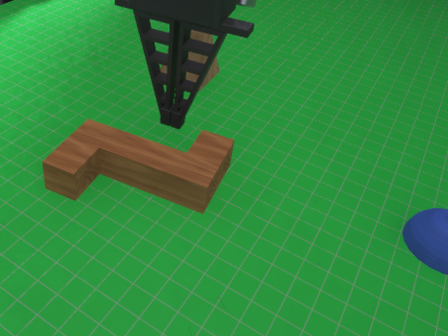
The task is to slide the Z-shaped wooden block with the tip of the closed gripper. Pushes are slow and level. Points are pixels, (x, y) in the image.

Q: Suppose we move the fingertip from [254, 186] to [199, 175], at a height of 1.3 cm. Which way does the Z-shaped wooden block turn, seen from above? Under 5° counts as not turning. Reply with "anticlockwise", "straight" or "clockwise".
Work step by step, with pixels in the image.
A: In the image, it goes mostly left.
The center of mass is at [142, 163].
The push's line passes through the center of mass.
Pushing left, through the center of mass, slides it with almost no turn.
Answer: straight
